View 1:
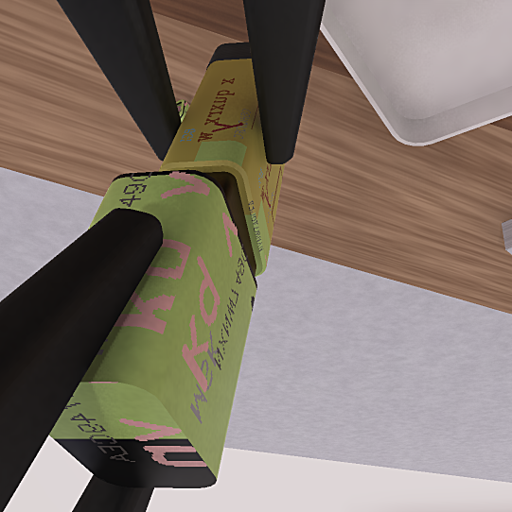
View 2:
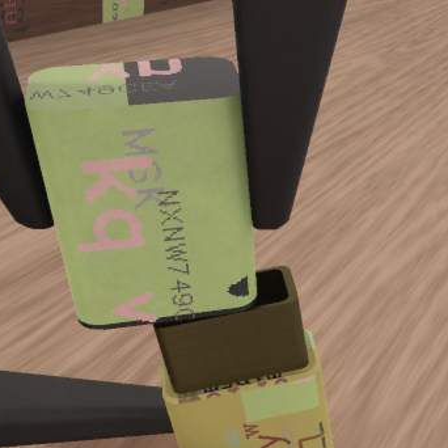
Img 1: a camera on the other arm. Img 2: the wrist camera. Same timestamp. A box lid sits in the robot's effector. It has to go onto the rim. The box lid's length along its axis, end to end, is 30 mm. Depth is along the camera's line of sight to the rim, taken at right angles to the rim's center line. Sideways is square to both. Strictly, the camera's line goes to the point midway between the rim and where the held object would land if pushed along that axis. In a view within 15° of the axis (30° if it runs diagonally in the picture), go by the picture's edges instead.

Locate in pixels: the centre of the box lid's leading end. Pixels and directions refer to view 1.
[190, 240]
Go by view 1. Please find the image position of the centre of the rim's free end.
[200, 274]
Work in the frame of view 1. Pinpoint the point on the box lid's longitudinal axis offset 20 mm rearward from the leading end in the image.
[150, 362]
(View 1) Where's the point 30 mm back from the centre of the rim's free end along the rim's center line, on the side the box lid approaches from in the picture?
[146, 452]
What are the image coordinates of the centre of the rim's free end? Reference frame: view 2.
[223, 295]
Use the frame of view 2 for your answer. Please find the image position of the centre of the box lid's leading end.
[167, 293]
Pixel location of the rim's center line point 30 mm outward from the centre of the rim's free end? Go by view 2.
[174, 86]
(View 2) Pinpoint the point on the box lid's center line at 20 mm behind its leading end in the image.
[147, 161]
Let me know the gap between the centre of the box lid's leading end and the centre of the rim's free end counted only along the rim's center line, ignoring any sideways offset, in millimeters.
1.7
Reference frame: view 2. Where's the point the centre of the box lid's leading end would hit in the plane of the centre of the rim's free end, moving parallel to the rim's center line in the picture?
[169, 303]
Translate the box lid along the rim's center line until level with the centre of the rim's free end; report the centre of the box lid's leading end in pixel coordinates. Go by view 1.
[193, 233]
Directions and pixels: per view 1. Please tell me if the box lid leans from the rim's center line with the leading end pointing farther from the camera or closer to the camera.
closer
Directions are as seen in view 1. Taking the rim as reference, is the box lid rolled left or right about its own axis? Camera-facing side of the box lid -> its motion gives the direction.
left
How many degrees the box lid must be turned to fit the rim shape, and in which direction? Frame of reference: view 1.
2° clockwise
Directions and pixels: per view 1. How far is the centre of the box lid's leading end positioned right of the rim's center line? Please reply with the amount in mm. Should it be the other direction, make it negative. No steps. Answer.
-2.8
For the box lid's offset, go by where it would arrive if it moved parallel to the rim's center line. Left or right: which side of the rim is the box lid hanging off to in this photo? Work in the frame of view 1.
left
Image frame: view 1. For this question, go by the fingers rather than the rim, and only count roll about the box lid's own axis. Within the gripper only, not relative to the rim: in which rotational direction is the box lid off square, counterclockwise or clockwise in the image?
Counterclockwise
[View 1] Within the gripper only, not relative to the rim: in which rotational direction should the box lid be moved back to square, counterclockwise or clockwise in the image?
Clockwise
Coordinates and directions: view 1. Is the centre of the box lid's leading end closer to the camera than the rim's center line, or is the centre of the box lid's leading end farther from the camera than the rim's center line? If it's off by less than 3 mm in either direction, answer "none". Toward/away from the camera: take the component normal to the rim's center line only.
closer
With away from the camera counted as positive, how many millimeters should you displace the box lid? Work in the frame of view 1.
7.3 mm
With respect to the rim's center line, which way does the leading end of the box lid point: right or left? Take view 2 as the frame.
left
